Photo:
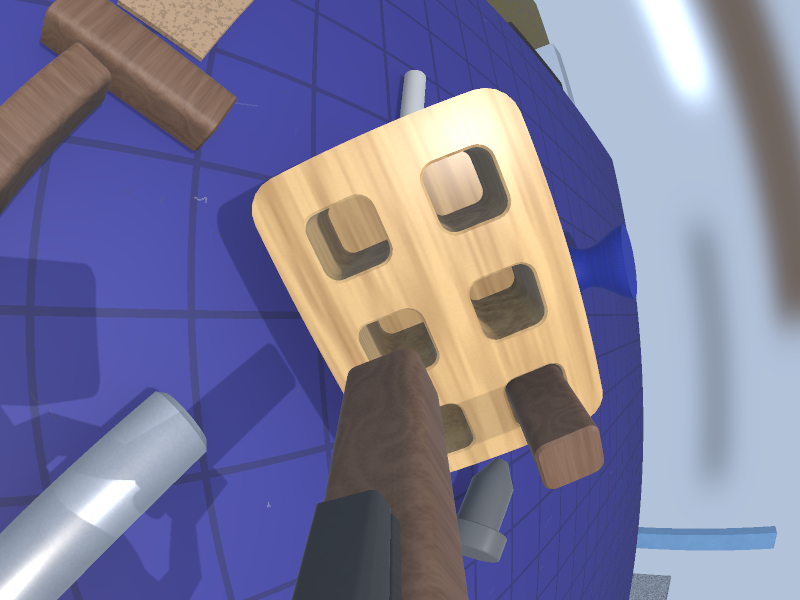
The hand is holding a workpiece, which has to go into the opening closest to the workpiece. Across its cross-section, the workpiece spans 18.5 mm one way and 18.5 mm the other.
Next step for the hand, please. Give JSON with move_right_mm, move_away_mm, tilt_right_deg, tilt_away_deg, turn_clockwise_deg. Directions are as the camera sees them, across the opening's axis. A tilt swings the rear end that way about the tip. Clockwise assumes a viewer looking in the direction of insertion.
{"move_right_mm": 0.8, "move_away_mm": 1.6, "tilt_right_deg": -1, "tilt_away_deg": -2, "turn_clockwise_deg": 0}
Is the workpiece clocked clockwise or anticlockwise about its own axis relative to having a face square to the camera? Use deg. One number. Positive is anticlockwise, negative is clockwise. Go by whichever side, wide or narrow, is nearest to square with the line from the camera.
24
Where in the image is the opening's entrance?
(397, 347)
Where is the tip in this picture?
(393, 386)
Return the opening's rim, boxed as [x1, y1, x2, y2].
[352, 306, 441, 385]
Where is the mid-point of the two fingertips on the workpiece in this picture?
(397, 561)
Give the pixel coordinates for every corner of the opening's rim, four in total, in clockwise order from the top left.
(352, 331), (416, 306), (441, 363), (381, 385)
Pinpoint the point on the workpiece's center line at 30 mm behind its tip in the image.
(392, 474)
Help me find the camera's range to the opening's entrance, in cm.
12.4 cm
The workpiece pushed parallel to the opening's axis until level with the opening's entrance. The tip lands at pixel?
(395, 342)
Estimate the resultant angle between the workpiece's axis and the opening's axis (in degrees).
3 degrees
